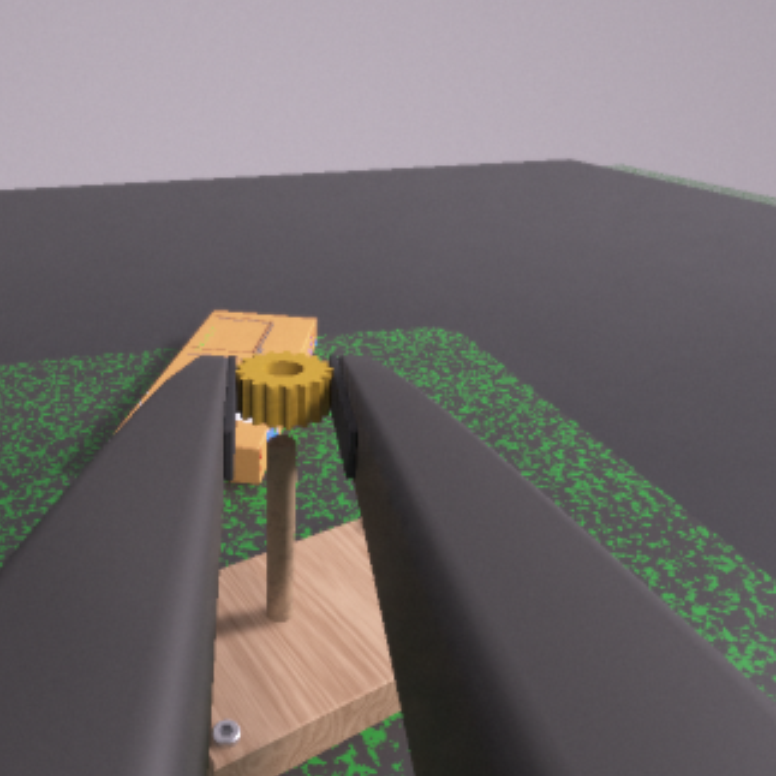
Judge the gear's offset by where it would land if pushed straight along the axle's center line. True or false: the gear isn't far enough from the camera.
False

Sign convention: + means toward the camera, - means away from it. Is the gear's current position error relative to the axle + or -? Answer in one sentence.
The error is -.
